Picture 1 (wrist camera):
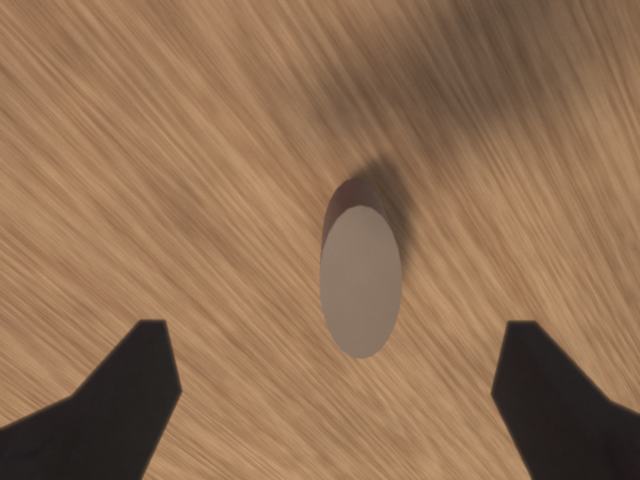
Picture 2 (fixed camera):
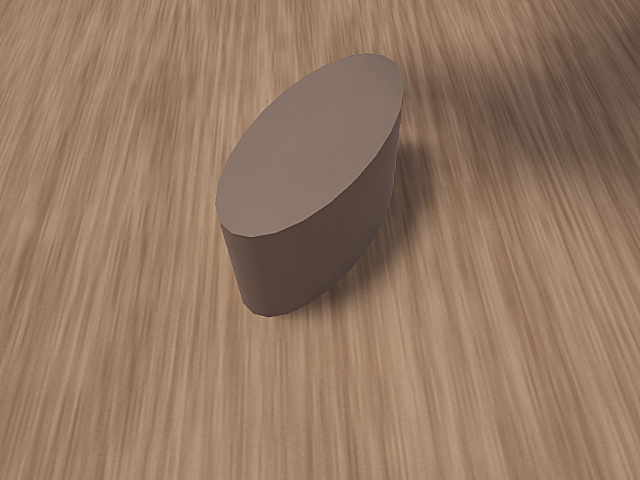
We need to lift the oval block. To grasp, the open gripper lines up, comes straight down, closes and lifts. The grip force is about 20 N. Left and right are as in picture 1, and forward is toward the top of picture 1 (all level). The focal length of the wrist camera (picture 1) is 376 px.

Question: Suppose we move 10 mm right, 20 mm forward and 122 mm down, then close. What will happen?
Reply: The fingers miss it, and close on air.

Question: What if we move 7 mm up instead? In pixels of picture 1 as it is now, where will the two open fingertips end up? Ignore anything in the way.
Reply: (163, 379) and (510, 382)

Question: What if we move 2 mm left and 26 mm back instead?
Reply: (181, 436) and (467, 440)

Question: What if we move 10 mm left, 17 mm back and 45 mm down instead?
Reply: (201, 304) and (408, 304)
